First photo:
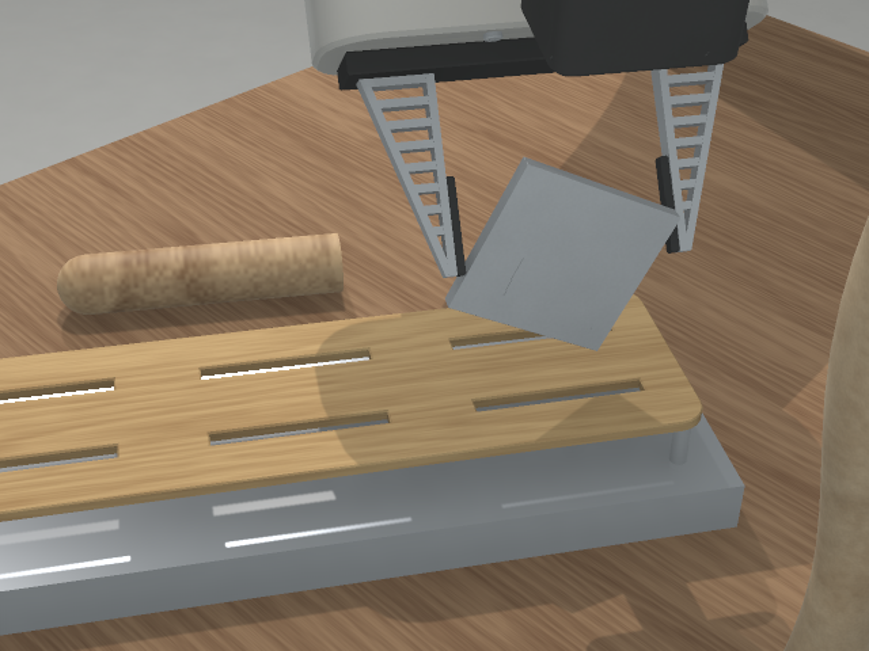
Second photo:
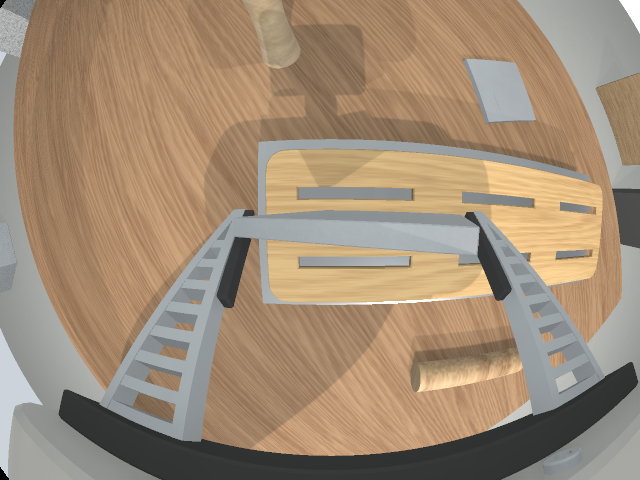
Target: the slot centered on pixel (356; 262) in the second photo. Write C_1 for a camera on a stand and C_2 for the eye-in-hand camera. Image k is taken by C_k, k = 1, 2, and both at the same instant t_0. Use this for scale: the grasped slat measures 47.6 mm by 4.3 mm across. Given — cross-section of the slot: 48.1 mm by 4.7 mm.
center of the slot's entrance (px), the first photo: [532, 334]
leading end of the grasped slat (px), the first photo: [522, 325]
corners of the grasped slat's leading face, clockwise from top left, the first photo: [444, 299], [592, 342], [597, 351], [448, 308]
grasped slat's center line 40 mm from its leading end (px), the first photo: [593, 205]
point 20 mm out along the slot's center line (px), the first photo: [535, 277]
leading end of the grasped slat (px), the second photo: [389, 217]
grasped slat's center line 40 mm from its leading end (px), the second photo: [343, 229]
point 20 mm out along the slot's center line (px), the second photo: [361, 276]
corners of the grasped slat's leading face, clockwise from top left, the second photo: [326, 210], [460, 214], [459, 227], [326, 221]
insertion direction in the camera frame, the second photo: [0.00, -0.14, 0.99]
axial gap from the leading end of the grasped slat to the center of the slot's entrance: 18 mm
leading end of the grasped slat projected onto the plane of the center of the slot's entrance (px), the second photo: [379, 215]
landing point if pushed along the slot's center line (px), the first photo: [519, 378]

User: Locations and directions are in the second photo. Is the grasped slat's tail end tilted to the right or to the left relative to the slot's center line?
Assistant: left

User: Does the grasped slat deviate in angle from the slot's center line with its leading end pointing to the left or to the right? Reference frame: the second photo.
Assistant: right

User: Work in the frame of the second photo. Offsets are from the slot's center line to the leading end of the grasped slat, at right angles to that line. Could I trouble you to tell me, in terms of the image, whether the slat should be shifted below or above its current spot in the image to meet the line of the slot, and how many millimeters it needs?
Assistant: Below, 20 mm

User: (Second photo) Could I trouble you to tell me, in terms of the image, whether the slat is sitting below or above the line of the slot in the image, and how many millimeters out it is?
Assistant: Above, 20 mm

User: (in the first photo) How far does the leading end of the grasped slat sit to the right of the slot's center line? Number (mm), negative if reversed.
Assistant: -3

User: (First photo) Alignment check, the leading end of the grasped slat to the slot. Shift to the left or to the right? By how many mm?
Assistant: right, 3 mm
